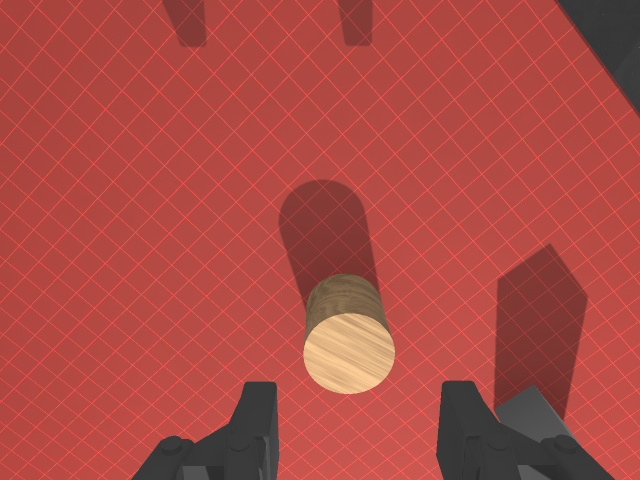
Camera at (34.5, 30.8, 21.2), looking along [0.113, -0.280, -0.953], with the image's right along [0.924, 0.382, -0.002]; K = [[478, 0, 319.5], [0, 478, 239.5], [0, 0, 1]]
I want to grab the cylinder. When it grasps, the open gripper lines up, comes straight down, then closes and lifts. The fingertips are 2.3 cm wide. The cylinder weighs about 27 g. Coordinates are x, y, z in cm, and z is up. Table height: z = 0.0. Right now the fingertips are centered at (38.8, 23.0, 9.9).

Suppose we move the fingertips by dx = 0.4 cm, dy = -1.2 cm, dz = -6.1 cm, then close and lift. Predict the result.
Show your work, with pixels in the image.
Open fingertips: (290, 347) and (400, 346)
Their height above the table: 3.8 cm
Way in: clear.
The fingers overlap it by 0.4 cm from their tips.
Width at the pads: 3.6 cm
Once gripped, the pads press on it head-on.
Weight: about 27 g
Center of mass: (346, 329), 0.2 cm horizontally from the middle of where it's gripped
The pads can hold that.
Answer: It's held firmly, and lifts cleanly.

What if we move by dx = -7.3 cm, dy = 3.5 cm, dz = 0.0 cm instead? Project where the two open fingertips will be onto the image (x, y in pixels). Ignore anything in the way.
(50, 214) and (234, 213)

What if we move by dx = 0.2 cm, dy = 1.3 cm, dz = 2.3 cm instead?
(296, 445) and (493, 444)

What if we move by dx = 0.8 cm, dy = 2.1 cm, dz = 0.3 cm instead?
(332, 374) and (502, 374)

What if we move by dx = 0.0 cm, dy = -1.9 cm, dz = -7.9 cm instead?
(278, 336) and (378, 336)
